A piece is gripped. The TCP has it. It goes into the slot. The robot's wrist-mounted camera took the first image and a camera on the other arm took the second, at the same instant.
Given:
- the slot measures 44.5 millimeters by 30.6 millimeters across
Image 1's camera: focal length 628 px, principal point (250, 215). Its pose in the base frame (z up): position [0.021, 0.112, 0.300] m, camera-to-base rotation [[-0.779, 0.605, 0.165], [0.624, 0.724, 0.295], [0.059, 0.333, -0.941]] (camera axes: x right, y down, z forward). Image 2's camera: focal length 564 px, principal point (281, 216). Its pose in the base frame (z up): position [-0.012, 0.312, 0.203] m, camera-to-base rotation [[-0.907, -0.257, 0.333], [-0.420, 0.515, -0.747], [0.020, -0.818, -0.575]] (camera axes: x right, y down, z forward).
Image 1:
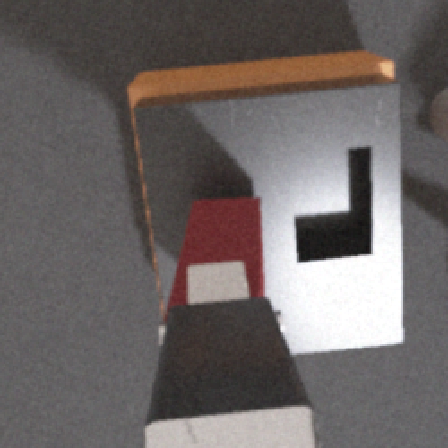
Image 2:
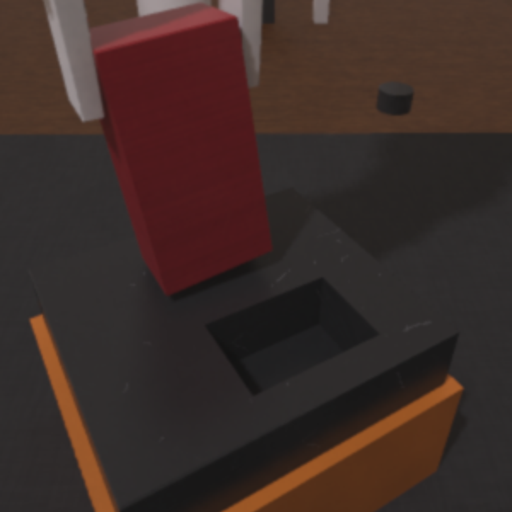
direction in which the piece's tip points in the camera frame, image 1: [0.02, -0.43, 0.90]

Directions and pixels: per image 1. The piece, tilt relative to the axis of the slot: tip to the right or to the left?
right

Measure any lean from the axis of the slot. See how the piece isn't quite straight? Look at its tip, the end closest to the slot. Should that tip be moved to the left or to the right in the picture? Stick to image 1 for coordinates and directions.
Left
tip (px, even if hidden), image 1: (230, 244)
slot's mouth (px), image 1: (333, 206)

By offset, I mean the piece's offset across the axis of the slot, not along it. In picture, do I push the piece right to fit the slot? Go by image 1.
Yes

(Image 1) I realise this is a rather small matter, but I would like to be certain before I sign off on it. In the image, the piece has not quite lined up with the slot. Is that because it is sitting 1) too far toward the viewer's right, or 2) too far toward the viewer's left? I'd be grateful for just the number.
2
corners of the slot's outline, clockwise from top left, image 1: (289, 154), (371, 145), (374, 256), (296, 264)

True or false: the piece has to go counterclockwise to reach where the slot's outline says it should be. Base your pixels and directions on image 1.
True.

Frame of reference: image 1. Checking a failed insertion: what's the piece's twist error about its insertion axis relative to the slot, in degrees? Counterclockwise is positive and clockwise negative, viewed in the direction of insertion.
-2°
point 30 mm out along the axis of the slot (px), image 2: (295, 253)
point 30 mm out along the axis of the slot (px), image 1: (349, 235)
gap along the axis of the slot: 4.8 mm

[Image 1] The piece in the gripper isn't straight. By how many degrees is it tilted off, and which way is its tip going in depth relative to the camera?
5°, tip toward the camera
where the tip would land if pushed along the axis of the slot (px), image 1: (230, 240)
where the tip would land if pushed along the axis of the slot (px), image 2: (207, 265)
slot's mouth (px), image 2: (291, 329)
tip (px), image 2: (207, 255)
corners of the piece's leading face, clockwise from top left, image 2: (144, 259), (240, 220), (270, 251), (168, 295)
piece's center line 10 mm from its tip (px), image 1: (229, 257)
